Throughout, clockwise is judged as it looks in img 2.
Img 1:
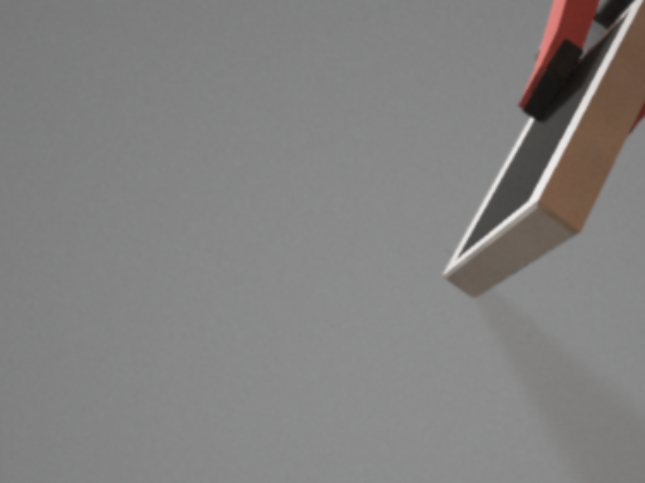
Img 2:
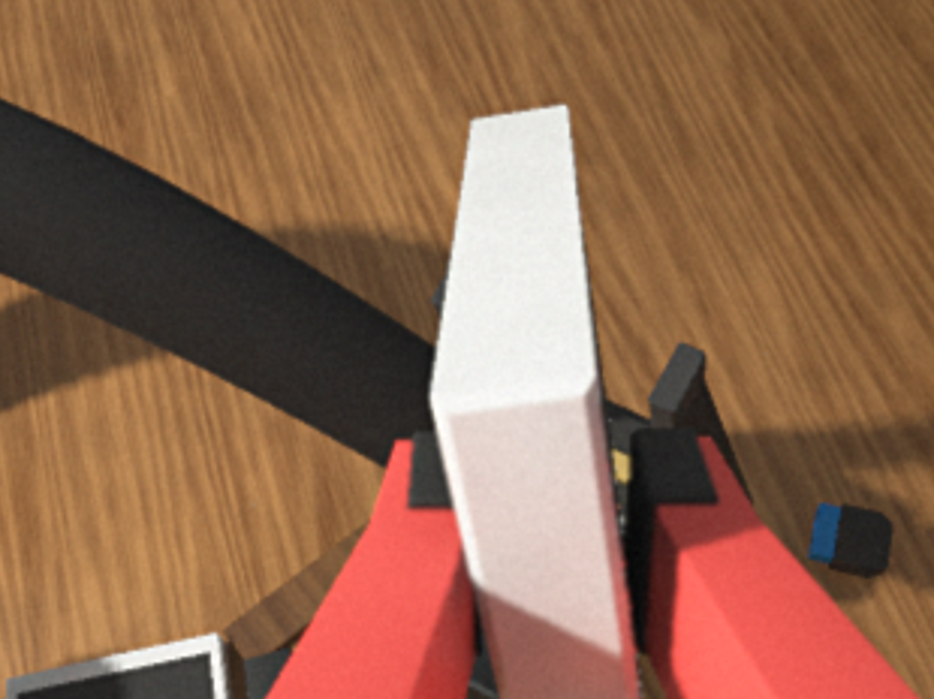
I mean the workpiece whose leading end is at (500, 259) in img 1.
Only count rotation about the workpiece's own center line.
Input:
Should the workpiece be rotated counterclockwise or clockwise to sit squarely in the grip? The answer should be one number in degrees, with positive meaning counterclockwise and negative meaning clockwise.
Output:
-9.5
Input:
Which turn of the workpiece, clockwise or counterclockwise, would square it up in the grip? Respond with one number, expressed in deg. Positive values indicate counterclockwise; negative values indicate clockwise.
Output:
-9.5
